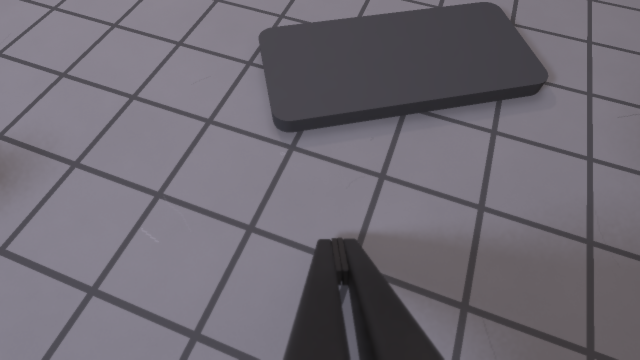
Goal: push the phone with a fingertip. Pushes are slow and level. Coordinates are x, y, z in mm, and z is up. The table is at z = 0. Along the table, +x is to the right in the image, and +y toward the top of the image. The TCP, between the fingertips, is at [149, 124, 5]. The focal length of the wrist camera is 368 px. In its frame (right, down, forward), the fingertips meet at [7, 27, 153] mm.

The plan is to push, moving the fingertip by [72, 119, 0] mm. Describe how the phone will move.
It slides, and turns counterclockwise by about 25° (seen from above).

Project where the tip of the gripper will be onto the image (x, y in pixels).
[454, 51]

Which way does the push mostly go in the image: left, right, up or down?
up
